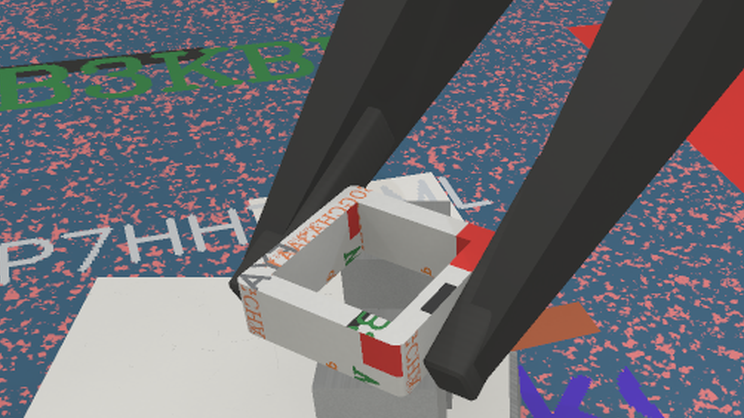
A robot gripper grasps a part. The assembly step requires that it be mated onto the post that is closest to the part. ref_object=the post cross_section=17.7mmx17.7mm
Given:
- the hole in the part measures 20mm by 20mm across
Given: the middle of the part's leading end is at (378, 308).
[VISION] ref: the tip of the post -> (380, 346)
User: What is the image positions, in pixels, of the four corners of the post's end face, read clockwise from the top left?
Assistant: (328, 308), (442, 308), (436, 388), (311, 388)
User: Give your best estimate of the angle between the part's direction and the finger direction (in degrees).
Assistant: 66.5 degrees
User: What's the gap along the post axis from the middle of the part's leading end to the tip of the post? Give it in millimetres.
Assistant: 6 mm
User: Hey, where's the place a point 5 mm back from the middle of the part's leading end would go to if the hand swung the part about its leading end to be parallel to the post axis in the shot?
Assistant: (375, 281)
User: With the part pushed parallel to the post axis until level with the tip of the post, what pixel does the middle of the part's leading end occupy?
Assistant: (381, 341)
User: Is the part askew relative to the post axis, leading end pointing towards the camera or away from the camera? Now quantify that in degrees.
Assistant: away, 1.1 degrees
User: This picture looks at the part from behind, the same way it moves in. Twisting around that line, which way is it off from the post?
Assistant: Clockwise.
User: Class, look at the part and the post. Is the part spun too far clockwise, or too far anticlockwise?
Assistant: clockwise
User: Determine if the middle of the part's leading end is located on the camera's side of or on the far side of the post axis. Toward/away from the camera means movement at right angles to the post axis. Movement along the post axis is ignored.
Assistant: far side
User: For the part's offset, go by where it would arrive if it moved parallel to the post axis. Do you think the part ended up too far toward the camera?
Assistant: No
